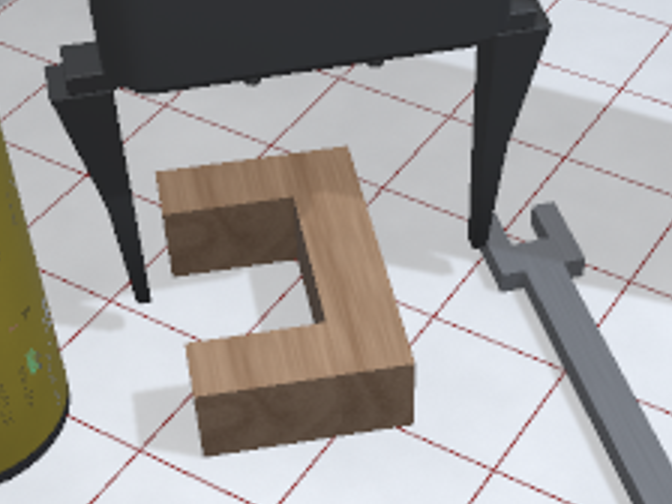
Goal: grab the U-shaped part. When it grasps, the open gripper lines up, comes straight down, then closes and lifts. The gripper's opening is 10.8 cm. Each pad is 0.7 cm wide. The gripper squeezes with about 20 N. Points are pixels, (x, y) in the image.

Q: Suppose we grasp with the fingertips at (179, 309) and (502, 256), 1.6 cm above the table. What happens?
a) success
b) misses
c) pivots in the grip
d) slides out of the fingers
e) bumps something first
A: a
